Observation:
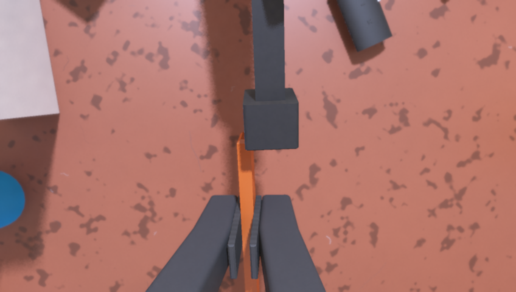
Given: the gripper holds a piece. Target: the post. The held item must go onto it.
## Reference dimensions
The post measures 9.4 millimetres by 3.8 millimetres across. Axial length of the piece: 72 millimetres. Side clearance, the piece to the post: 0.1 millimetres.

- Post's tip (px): (245,135)
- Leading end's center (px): (270,138)
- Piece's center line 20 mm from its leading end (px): (268,64)

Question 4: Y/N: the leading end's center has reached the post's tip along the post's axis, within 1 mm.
Yes
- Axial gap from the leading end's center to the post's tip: 0.3 mm
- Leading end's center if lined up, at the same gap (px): (244,134)
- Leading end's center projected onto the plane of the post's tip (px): (270,139)
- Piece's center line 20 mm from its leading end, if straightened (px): (268,64)

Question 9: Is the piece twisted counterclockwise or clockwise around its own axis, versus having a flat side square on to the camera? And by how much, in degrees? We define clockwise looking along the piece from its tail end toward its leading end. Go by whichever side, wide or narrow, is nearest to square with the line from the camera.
Counterclockwise, 2 deg

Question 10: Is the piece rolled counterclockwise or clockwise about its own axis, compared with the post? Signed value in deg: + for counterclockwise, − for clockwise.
4

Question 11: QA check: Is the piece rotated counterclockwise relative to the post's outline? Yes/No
Yes

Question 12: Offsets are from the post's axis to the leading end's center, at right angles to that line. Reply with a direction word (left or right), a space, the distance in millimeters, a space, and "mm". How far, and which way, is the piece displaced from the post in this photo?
right 7.2 mm

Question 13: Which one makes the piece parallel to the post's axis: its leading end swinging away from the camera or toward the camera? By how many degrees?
Toward, 1 deg

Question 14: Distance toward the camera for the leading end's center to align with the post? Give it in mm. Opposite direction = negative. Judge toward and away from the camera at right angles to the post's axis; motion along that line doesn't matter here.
-4.5
